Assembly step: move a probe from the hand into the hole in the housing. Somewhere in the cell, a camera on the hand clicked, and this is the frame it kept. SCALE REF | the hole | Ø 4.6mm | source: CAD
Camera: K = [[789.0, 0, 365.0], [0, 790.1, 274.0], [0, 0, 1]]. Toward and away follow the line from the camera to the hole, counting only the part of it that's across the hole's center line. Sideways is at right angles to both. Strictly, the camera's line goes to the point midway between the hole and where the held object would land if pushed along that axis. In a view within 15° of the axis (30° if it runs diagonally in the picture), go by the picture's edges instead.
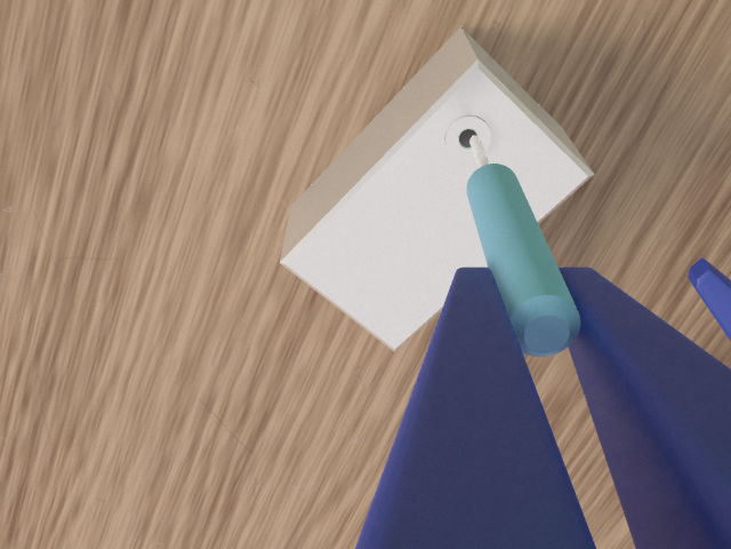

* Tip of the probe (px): (473, 135)
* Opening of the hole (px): (468, 138)
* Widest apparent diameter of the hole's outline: 19 px
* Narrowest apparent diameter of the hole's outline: 18 px
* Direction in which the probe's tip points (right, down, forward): [0.00, -0.48, 0.88]
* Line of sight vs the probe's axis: 20°
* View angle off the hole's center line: 20°
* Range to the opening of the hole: 19.5 cm

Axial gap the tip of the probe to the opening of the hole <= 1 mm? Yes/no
No
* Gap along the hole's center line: 7.1 mm
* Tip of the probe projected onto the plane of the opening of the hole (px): (469, 126)

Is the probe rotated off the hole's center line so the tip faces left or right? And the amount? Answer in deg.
0°

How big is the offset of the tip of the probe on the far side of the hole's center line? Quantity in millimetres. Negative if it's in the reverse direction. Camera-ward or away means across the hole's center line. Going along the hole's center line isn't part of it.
-2.9
